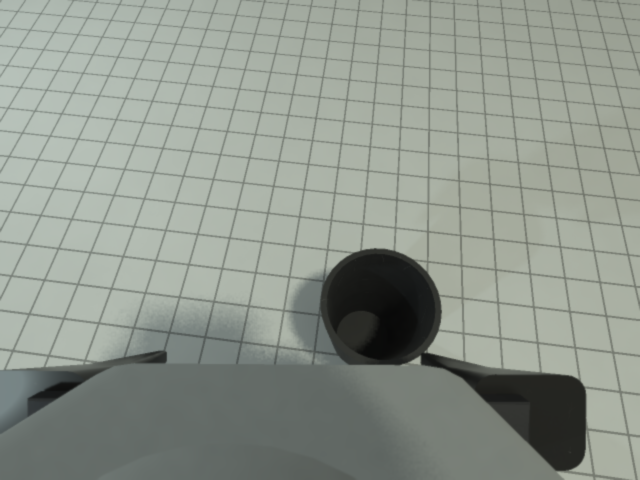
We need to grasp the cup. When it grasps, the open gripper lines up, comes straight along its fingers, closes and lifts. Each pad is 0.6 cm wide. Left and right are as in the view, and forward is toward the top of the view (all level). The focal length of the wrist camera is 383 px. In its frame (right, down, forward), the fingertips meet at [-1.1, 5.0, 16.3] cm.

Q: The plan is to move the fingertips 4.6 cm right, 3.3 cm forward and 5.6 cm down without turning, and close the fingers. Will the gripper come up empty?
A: No

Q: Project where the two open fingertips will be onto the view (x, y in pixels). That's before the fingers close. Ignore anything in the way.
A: [286, 312] and [467, 314]

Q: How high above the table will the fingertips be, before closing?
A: 8.1 cm
